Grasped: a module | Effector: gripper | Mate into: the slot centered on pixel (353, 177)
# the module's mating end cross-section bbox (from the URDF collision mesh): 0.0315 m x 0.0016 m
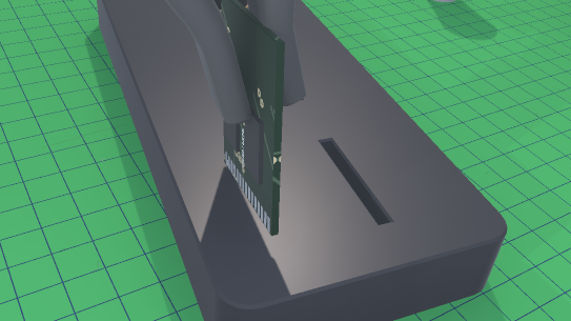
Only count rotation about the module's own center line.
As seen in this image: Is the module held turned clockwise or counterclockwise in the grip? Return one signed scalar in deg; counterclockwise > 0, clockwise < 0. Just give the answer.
4
